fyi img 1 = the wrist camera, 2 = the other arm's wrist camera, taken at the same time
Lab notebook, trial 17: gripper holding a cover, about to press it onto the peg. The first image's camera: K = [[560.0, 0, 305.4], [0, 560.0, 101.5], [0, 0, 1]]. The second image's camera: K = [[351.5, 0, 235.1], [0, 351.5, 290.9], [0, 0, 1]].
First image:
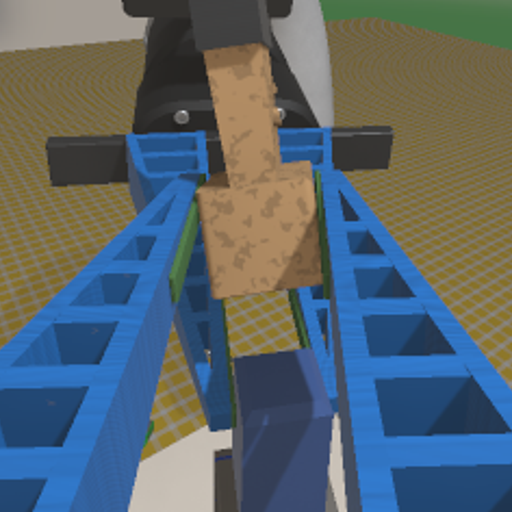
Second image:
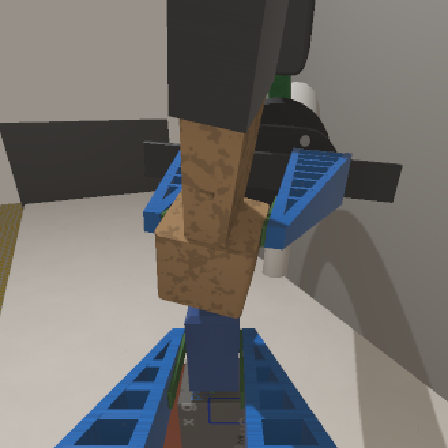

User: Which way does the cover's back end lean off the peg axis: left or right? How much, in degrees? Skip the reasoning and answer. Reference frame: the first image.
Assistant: 10.8° left

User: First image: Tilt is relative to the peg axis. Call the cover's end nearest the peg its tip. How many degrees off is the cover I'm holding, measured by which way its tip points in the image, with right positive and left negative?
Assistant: 10.8°

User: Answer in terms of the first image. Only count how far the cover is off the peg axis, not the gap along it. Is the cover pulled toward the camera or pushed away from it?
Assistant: pushed

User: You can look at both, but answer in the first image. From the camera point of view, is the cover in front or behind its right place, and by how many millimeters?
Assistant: Behind, 12.2 mm

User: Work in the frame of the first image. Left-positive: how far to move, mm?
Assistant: -2.7 mm

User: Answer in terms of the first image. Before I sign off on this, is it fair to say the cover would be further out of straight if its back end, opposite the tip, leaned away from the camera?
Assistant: Yes

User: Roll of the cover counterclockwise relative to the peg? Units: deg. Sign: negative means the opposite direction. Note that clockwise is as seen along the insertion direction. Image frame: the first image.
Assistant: -11.8

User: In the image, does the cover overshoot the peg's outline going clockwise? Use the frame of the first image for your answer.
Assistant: Yes.
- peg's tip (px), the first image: (281, 377)
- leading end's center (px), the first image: (272, 272)
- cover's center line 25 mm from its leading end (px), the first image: (254, 151)
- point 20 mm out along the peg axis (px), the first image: (285, 291)
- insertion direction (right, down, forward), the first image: [-0.05, 0.94, 0.33]
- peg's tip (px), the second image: (213, 304)
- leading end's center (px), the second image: (209, 280)
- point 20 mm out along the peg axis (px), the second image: (211, 245)
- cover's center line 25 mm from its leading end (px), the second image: (218, 199)
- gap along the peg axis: 15.0 mm
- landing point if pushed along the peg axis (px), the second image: (211, 326)
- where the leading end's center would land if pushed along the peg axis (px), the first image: (270, 331)

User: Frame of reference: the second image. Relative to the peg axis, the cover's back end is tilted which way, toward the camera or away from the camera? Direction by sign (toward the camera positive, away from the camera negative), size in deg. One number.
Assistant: +19.3

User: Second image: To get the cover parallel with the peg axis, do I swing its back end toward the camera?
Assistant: no
